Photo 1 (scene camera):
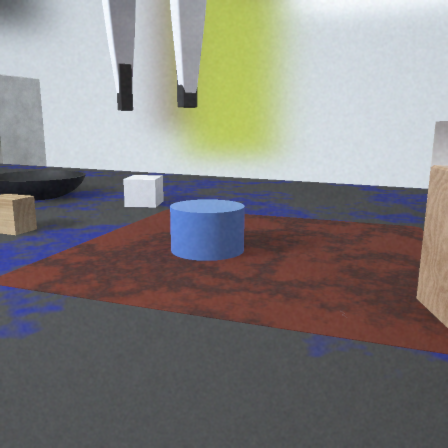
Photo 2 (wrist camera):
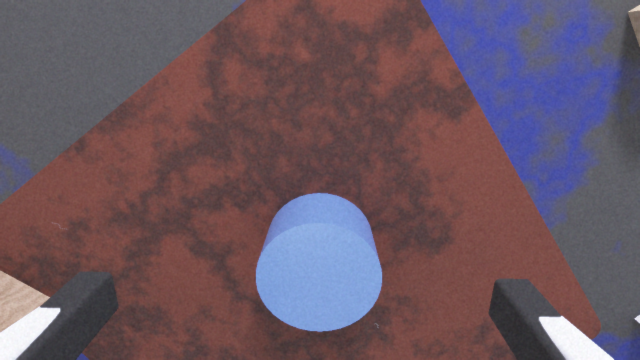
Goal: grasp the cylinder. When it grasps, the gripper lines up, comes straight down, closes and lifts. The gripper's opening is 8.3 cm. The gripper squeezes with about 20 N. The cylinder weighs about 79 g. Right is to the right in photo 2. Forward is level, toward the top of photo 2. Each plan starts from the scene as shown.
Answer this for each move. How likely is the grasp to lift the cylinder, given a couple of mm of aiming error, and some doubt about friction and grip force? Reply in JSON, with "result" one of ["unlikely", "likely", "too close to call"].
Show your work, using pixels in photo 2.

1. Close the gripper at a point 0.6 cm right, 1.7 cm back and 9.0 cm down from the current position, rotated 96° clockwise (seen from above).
Open fingertips: (317, 279) and (339, 117)
Their height above the table: 1.5 cm
Way in: a finger hits the cylinder at (305, 314).
Answer: {"result": "unlikely"}

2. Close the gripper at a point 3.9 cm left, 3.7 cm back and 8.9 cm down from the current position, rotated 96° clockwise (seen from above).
Open fingertips: (233, 311) and (240, 162)
Their height above the table: 1.6 cm
Way in: clear.
Between the pads: nothing. They close 1.0 cm to the side of it.
Answer: {"result": "unlikely"}

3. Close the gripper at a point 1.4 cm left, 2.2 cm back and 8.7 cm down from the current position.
Open fingertips: (197, 215) and (372, 217)
Their height above the table: 1.8 cm
Way in: clear.
The fingers overlap it by 1.7 cm from their tips.
They meet a corner or a slope.
That's too steep for friction to hold.
Answer: {"result": "unlikely"}

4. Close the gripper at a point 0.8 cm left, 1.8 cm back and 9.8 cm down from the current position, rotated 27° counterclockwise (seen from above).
Open fingertips: (227, 233) and (375, 164)
Their height above the table: 0.7 cm
Way in: clear.
The fingers overlap it by 2.8 cm from their tips.
They meet a corner or a slope.
That's too steep for friction to hold.
Answer: {"result": "unlikely"}
